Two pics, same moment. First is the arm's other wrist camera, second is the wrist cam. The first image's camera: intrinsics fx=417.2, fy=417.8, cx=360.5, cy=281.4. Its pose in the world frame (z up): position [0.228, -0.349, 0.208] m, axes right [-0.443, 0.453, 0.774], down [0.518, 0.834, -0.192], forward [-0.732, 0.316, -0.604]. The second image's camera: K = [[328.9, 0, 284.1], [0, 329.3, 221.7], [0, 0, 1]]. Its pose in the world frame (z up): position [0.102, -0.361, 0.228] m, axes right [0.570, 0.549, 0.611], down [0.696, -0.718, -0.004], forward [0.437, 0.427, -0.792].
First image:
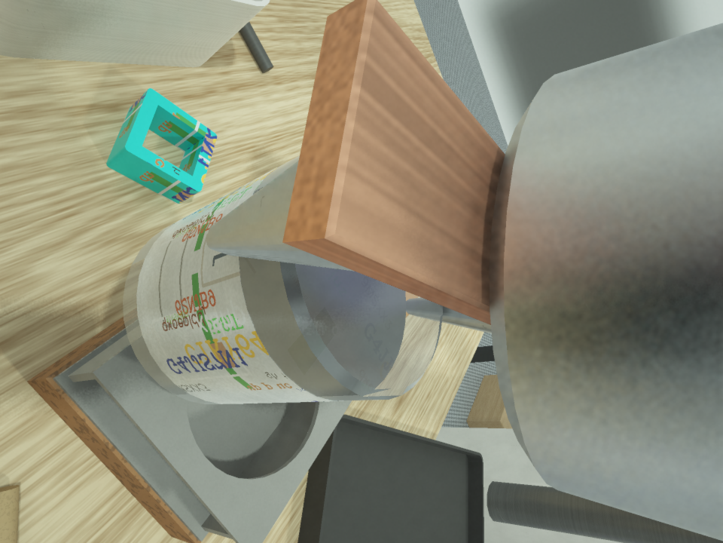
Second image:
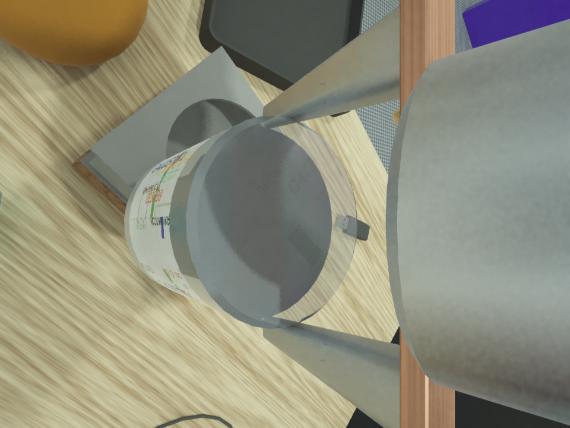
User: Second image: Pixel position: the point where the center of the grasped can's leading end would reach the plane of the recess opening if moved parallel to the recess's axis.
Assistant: (183, 223)
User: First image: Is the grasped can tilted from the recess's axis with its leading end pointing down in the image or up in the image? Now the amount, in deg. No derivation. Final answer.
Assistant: 0°
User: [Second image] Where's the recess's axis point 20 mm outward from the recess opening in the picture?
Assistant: (245, 154)
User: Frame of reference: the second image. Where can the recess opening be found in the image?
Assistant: (227, 160)
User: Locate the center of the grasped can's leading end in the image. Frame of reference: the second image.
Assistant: (196, 223)
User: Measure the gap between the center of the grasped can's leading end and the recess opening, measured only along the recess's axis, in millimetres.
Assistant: 17
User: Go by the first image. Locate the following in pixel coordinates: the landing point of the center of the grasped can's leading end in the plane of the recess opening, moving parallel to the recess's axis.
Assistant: (192, 316)
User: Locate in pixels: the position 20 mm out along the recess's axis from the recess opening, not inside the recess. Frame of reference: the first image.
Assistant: (295, 388)
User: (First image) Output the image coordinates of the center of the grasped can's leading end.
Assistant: (217, 309)
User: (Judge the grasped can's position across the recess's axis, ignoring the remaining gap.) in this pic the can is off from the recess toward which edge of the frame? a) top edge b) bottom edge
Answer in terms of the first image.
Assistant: a
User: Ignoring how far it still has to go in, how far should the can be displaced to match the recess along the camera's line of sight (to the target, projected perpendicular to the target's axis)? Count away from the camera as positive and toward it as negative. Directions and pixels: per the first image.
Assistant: +29 mm
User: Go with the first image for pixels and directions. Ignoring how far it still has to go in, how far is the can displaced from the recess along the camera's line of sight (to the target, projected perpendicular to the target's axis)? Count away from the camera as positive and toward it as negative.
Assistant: -29 mm
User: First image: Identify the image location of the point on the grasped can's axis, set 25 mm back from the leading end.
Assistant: (262, 297)
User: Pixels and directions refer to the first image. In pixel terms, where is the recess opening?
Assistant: (263, 389)
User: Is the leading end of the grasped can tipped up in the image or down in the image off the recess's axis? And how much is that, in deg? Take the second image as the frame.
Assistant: 0°
